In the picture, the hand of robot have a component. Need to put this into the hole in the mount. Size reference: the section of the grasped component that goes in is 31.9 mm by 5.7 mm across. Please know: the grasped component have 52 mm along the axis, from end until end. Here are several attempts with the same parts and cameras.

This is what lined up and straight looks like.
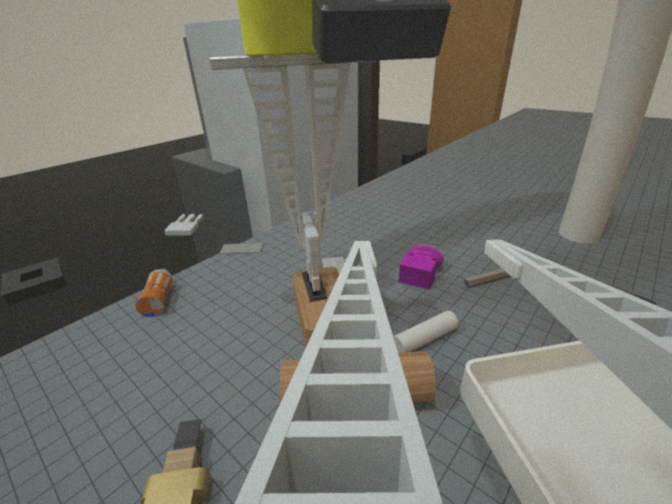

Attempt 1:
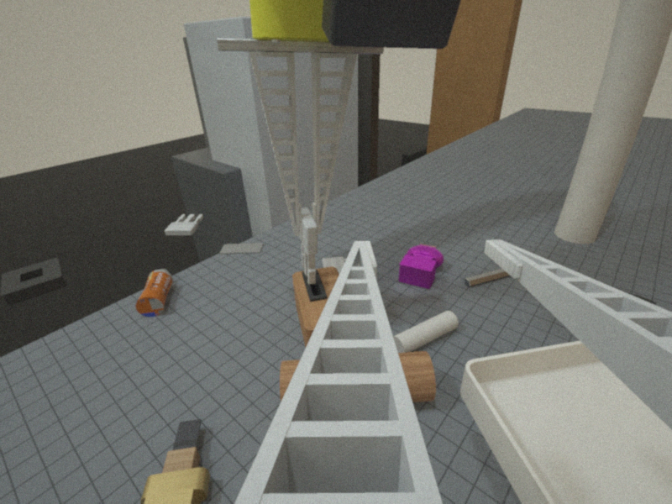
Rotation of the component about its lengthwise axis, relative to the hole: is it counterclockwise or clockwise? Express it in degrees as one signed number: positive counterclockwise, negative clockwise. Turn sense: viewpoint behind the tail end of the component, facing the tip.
1.1

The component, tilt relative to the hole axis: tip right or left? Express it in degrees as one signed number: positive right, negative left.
-3.1

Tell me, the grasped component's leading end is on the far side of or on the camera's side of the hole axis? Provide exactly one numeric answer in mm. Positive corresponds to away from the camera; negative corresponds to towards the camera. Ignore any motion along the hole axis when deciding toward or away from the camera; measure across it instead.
0.5

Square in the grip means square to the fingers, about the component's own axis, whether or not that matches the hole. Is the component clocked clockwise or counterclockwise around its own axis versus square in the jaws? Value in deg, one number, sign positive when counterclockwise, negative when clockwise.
1.1
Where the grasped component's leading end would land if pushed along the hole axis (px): (309, 283)
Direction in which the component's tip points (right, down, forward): [-0.02, 0.87, 0.49]

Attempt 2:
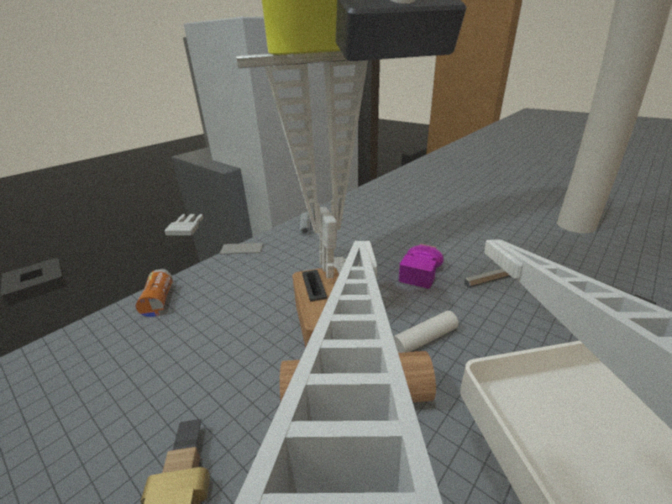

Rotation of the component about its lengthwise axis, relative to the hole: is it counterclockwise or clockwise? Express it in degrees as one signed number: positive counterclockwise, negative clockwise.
1.0

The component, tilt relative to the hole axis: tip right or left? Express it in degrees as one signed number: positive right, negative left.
-3.2

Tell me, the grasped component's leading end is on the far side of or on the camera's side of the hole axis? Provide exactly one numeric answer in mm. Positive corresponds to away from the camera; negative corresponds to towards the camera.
13.0

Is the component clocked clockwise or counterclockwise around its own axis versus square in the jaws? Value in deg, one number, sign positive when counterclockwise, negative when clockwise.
0.2
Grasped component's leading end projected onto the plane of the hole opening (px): (326, 273)
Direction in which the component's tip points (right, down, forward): [-0.02, 0.90, 0.43]
